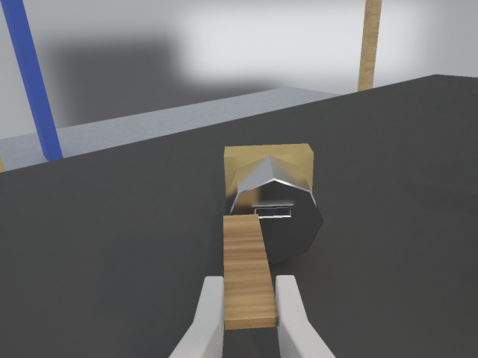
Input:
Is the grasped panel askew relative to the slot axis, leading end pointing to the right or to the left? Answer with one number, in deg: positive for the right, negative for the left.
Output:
-3
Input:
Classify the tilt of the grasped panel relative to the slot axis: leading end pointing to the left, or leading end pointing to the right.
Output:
left
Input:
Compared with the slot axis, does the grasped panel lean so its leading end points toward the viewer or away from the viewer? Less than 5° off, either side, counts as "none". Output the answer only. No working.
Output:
none
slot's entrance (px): x=272, y=212
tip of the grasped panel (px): x=240, y=218
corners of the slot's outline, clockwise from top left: x=255, y=209, x=290, y=208, x=289, y=216, x=255, y=217
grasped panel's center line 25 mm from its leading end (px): x=243, y=239
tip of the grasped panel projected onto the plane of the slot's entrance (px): x=240, y=214
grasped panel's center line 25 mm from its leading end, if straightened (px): x=240, y=240
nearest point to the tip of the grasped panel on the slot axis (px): x=273, y=217
